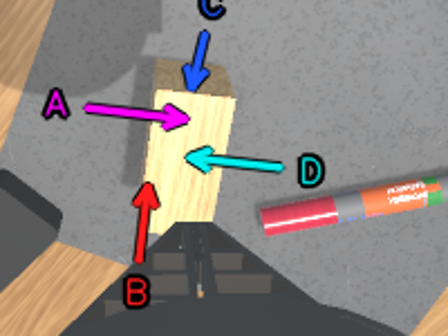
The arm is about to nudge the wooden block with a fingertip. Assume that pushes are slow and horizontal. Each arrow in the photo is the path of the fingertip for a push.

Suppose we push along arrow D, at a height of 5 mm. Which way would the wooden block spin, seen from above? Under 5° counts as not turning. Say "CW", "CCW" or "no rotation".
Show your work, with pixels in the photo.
The push goes from [279, 167] to [190, 157].
In the photo, it goes mostly left.
The center of mass is at [182, 147]. Projected to the push's height, it's at [180, 132].
The push's line passes below the center of mass.
Pushing left, below the center of mass, turns it clockwise.
Answer: CW
